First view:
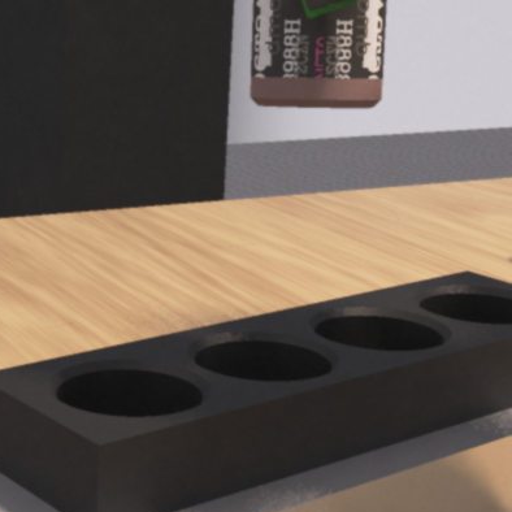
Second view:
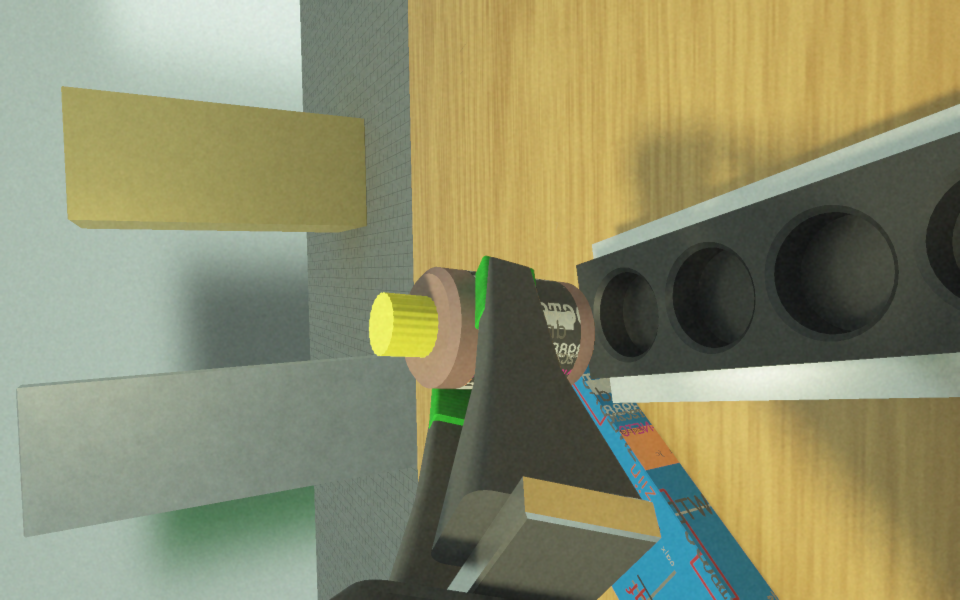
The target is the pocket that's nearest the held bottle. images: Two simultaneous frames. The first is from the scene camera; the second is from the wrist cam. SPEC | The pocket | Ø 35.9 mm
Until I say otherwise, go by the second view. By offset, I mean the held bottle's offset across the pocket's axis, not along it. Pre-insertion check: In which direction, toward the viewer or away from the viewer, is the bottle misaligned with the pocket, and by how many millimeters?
Toward the viewer, 3.9 mm
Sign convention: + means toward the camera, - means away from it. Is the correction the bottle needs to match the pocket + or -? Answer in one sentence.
The correction is -.
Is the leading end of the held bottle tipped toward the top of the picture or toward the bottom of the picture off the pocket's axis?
Down
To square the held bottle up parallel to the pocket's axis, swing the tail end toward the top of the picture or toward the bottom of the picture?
Down
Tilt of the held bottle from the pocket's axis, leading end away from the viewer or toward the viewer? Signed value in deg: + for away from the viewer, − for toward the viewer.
3
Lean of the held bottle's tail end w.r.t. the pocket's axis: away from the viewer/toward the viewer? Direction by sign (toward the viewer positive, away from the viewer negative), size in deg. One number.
3
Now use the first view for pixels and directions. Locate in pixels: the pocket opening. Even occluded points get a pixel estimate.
(263, 355)
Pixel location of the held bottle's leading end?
(315, 106)
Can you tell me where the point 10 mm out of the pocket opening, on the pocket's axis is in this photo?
(265, 318)
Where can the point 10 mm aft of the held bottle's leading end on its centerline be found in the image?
(316, 64)
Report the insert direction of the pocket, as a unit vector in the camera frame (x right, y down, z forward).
[-0.02, 0.95, 0.30]
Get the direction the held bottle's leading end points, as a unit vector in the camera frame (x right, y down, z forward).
[-0.02, 0.98, 0.18]
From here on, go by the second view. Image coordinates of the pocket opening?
(706, 297)
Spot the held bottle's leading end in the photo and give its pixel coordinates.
(563, 335)
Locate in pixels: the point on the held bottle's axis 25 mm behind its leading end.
(492, 331)
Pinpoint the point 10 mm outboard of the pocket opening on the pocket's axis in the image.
(686, 298)
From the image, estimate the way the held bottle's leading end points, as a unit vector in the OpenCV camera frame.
[0.85, 0.08, 0.52]
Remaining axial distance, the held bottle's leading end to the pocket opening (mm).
66.2 mm
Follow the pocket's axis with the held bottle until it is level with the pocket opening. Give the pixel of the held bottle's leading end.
(717, 323)
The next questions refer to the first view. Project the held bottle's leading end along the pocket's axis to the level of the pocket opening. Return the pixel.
(296, 363)
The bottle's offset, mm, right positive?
8.8 mm
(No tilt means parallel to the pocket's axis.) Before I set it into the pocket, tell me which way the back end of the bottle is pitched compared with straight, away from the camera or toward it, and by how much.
Away from the camera by 7°
